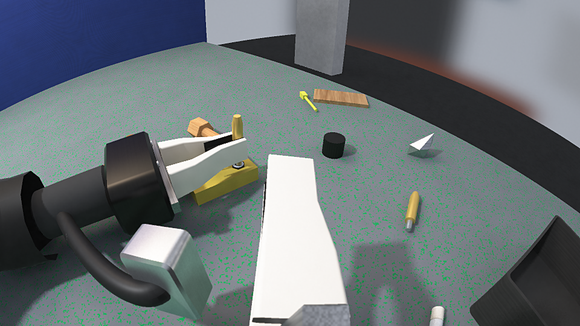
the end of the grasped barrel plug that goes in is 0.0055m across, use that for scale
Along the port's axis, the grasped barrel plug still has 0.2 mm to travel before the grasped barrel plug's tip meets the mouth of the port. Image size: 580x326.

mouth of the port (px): [238, 164]
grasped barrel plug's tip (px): [238, 164]
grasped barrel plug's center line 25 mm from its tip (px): [237, 142]
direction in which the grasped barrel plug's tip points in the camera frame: [-0.07, 0.79, 0.61]
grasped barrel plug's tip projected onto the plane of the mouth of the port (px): [238, 164]
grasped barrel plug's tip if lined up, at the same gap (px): [238, 163]
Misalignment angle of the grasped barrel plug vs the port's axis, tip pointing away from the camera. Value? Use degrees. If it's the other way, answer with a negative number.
1
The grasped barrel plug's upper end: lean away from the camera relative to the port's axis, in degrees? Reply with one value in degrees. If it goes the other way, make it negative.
-1
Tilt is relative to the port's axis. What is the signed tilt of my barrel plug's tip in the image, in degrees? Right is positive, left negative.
-2°
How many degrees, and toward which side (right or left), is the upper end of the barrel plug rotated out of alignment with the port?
2° to the right
